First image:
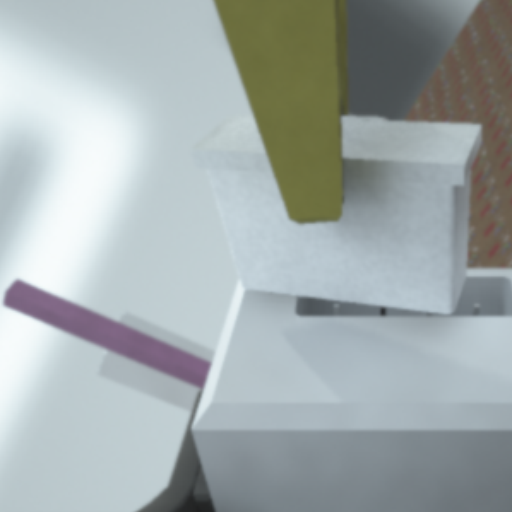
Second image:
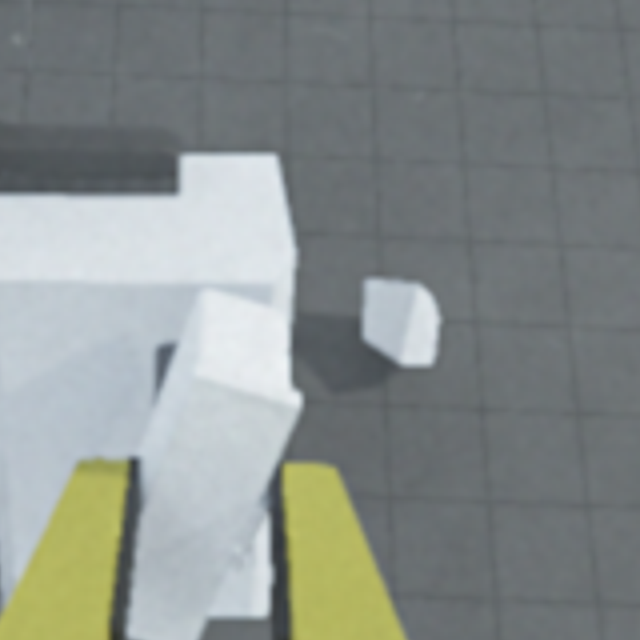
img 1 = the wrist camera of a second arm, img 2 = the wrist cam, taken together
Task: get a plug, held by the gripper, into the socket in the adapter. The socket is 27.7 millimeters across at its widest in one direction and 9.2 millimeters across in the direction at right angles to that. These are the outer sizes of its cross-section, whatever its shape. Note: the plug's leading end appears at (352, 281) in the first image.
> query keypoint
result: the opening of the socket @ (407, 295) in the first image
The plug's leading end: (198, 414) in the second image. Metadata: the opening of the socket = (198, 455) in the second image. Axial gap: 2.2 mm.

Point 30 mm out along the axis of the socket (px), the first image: (419, 21)
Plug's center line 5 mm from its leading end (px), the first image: (348, 246)
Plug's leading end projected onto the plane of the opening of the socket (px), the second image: (197, 401)
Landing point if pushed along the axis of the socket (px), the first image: (353, 296)
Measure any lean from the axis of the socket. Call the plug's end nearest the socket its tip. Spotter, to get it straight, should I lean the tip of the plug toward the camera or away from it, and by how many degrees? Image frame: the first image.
Toward the camera, 4°
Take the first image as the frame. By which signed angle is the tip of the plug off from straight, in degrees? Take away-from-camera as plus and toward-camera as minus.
+4°
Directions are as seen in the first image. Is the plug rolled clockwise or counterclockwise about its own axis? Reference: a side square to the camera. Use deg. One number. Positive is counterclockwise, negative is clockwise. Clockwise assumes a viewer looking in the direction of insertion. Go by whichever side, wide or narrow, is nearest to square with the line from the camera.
-23
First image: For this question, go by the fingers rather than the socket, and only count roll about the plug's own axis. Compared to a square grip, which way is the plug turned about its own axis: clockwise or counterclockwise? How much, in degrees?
Clockwise, 17°
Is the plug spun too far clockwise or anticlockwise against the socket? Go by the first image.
clockwise
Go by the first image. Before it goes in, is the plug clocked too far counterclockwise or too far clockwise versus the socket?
clockwise
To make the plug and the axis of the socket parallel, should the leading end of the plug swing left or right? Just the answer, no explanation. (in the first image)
Left
